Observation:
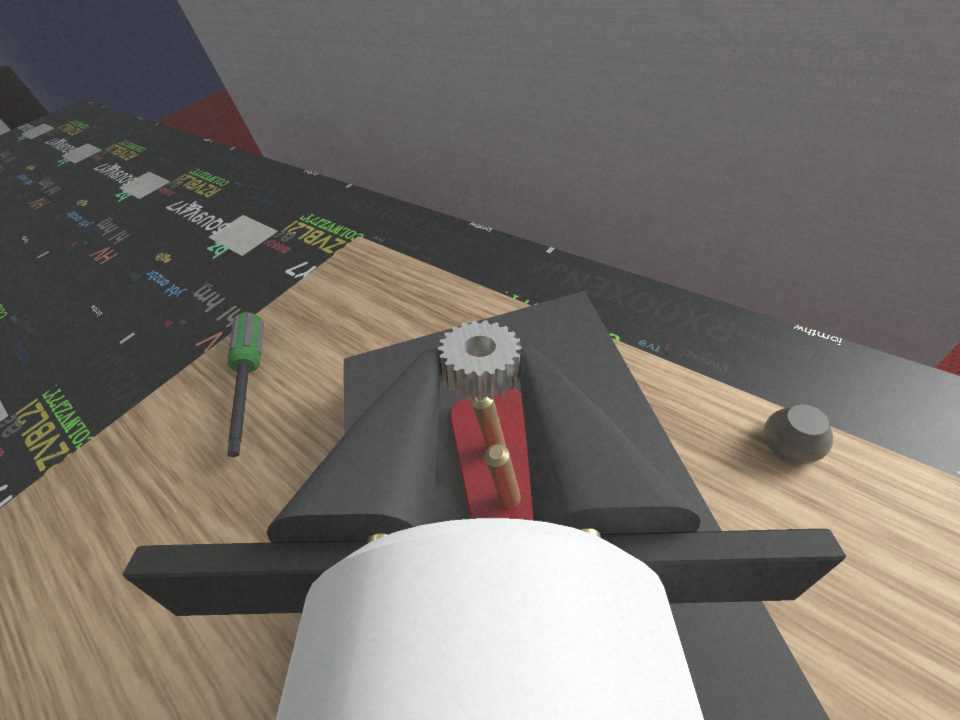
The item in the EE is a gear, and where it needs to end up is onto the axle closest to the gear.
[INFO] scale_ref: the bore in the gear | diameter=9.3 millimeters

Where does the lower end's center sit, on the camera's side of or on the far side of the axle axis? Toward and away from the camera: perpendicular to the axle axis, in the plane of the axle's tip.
far side

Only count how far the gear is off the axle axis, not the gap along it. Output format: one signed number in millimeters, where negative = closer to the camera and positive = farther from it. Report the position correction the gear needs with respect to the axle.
-5.6

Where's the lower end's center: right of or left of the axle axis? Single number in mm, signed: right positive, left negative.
+2.7

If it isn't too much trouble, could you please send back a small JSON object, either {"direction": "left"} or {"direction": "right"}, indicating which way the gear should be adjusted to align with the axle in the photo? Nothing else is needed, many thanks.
{"direction": "left"}

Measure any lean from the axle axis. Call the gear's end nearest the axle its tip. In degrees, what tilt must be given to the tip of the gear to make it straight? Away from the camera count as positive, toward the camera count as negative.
+5°

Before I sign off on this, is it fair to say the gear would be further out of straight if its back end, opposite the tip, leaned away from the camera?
Yes

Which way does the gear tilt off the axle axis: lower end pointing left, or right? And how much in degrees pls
left, 10°
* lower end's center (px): (480, 371)
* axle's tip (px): (496, 452)
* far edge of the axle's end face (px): (494, 446)
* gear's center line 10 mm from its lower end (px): (479, 346)
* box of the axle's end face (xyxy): [489, 446, 502, 459]
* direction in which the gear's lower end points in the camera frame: [0.02, 0.73, 0.68]
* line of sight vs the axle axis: 29°
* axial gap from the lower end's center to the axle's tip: 40.0 mm
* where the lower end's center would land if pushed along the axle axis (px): (499, 437)
